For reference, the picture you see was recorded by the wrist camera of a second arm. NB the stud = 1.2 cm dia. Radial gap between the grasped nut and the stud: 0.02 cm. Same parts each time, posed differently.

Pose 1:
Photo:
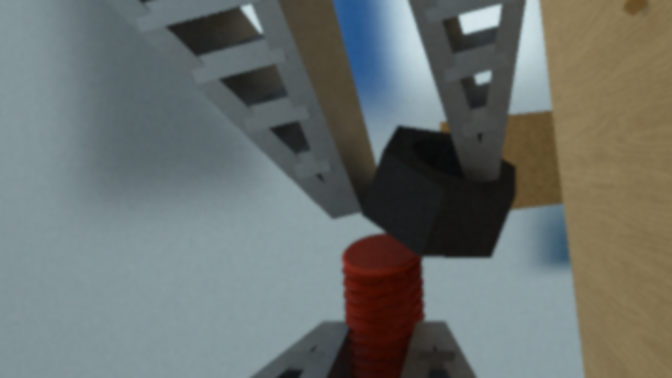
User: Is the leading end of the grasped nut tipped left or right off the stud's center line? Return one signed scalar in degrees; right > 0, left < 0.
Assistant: -20

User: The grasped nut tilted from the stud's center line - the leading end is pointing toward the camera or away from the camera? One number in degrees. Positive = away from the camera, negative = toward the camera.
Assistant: 4
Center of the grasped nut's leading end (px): [431, 219]
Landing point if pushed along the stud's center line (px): [432, 243]

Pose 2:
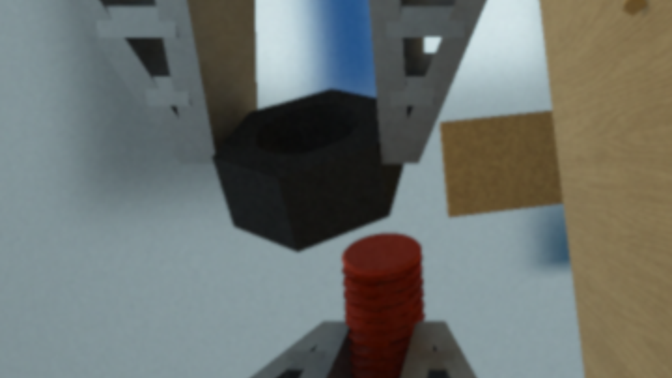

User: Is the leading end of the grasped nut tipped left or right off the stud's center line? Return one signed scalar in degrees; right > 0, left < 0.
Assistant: 7

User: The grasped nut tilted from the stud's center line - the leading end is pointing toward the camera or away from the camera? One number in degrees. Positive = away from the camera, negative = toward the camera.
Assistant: 10
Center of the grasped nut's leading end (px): [324, 196]
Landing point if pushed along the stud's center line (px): [329, 280]

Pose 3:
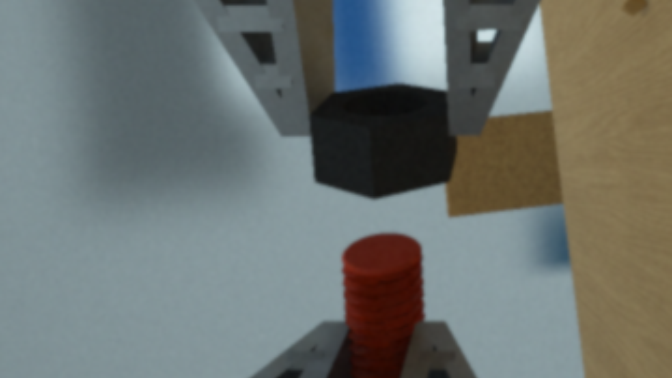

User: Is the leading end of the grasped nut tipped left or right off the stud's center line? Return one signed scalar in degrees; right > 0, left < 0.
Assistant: 1

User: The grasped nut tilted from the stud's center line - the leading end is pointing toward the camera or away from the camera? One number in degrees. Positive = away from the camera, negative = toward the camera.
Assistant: 2
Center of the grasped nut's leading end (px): [390, 167]
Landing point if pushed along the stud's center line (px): [392, 235]

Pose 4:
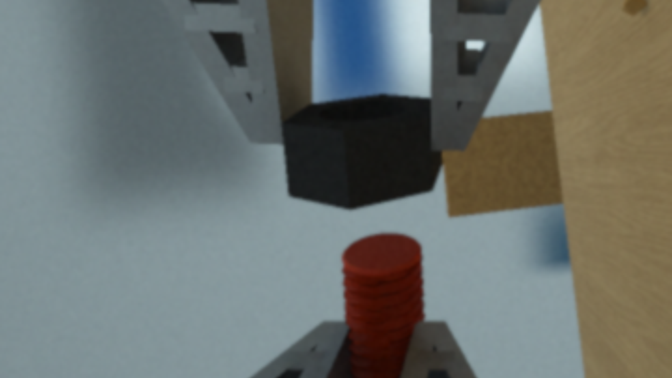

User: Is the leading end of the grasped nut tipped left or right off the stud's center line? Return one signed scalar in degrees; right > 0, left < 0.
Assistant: 2

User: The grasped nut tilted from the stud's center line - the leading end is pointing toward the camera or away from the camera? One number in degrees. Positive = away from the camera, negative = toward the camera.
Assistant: -3
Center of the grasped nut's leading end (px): [370, 180]
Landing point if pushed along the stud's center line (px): [374, 255]
